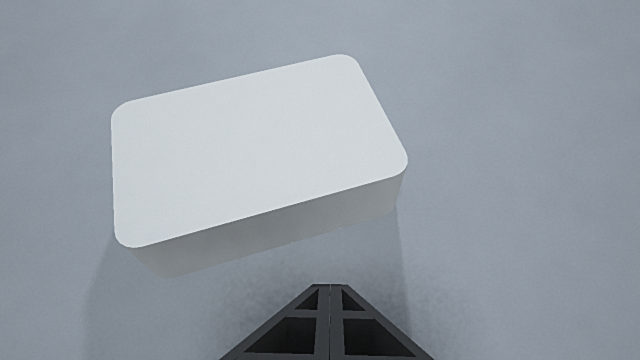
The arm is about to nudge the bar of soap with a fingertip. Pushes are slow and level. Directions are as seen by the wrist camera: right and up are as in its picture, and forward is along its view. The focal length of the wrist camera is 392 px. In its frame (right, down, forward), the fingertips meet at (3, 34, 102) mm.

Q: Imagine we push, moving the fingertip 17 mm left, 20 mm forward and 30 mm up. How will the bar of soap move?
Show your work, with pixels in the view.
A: The push goes from (329, 309) to (272, 190).
In the view, it goes mostly up.
The center of mass is at (258, 158). Projected to the push's height, it's at (261, 167).
The push's line passes through the center of mass.
Pushing up, through the center of mass, slides it with almost no turn.
Answer: It slides along with almost no turn.

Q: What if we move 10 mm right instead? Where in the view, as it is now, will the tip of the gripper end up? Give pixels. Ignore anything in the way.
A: (367, 309)
